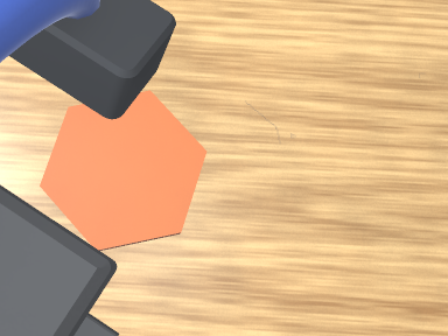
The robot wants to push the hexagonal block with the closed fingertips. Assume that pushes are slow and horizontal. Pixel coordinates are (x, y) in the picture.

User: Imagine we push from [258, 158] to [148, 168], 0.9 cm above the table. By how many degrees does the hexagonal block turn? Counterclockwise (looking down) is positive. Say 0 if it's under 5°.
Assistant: 0
